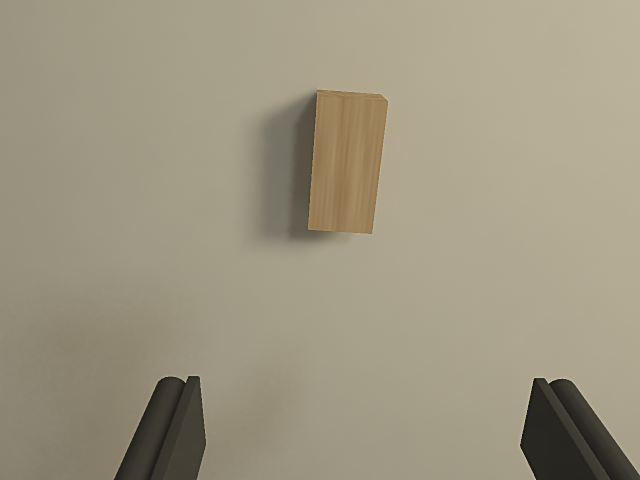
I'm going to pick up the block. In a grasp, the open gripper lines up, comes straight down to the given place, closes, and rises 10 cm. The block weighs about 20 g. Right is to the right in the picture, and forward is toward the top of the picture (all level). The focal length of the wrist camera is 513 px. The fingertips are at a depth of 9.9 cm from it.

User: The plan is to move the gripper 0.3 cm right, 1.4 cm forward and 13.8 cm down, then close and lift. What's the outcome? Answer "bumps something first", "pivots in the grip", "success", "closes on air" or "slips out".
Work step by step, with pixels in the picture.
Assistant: Open fingertips: (274, 162) and (418, 164)
Their height above the table: 0.6 cm
Way in: clear.
The fingers overlap it by 1.7 cm from their tips.
Width at the pads: 2.7 cm
Once gripped, the pads press on it head-on.
Weight: about 20 g
Center of mass: (344, 161), 0.2 cm horizontally from the middle of where it's gripped
The pads can hold that.
Answer: success
